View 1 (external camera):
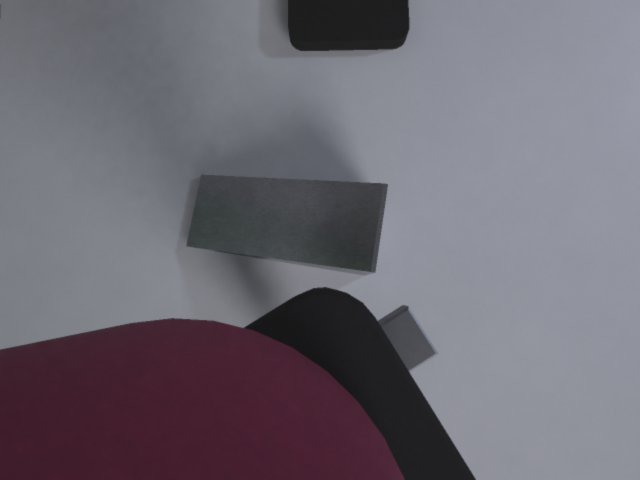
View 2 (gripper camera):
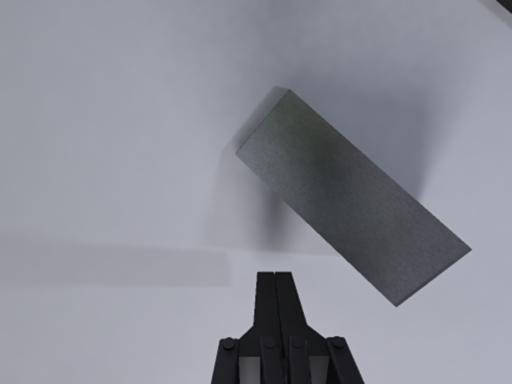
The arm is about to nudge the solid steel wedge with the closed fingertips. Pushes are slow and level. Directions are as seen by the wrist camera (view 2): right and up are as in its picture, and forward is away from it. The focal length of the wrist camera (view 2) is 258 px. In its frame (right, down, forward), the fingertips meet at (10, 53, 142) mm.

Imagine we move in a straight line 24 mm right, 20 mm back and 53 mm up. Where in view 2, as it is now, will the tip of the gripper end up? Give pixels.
(328, 192)

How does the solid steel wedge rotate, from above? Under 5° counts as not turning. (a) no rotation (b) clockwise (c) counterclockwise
b

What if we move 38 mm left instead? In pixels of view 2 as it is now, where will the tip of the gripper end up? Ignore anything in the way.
(204, 289)
